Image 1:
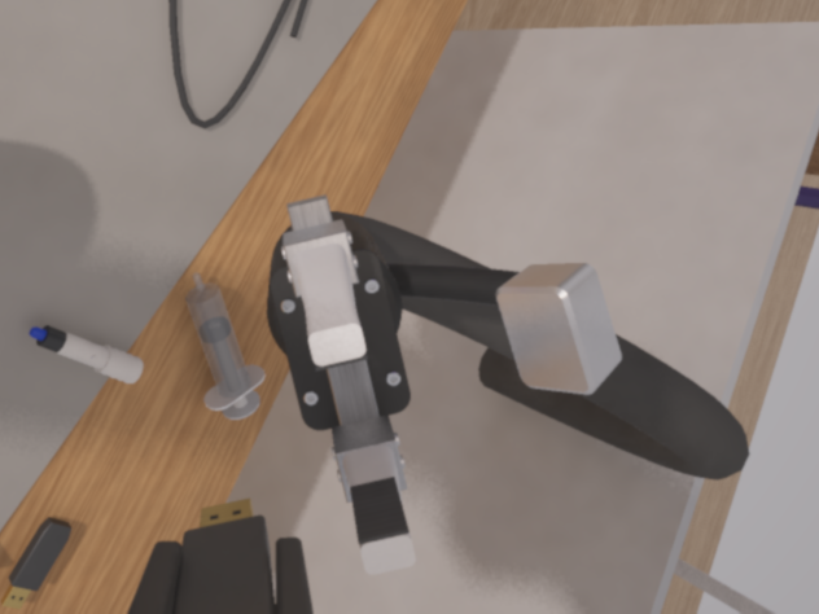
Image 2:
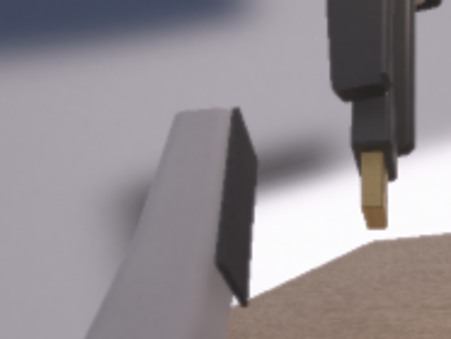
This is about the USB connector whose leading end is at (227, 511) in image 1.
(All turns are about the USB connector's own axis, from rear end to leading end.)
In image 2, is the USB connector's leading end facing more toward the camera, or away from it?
Toward
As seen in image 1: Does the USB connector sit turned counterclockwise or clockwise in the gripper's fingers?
Counterclockwise
